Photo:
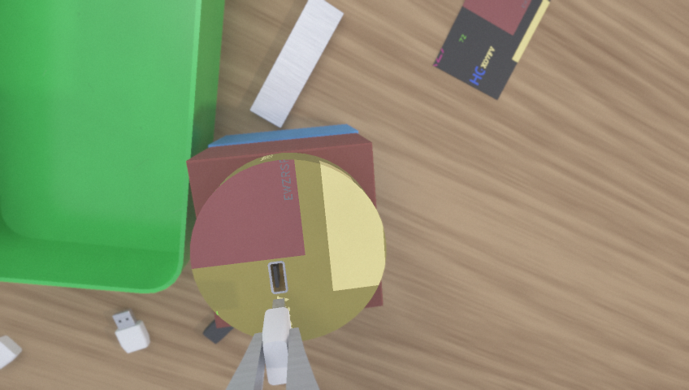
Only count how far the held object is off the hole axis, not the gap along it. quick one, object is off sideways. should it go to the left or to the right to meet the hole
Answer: to the left
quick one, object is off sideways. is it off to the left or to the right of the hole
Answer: to the right
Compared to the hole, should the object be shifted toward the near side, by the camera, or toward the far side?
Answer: Toward the near side, 8.4 mm.
